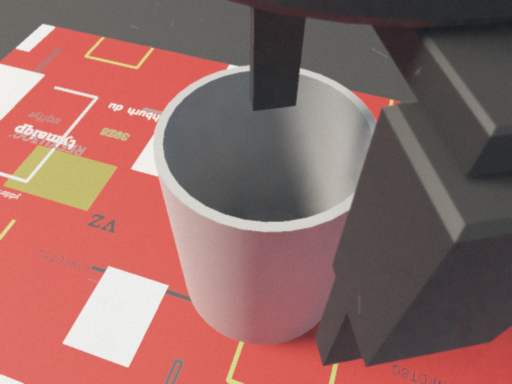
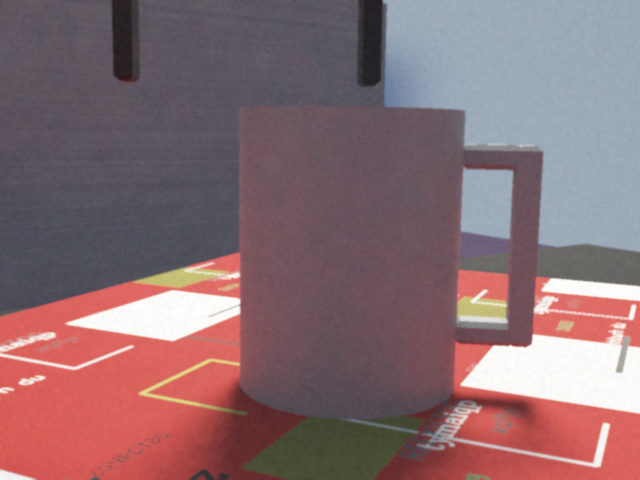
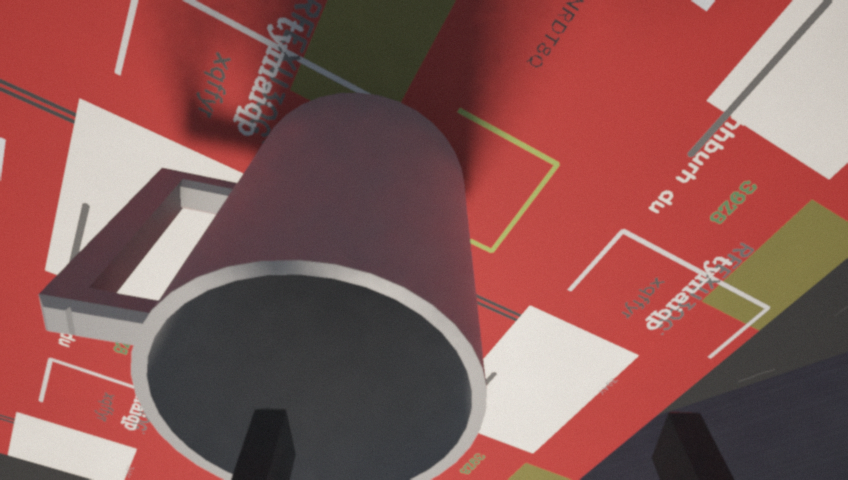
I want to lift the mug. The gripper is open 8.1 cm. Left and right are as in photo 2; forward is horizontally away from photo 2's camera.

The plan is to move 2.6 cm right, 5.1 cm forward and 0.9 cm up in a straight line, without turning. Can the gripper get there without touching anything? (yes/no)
yes
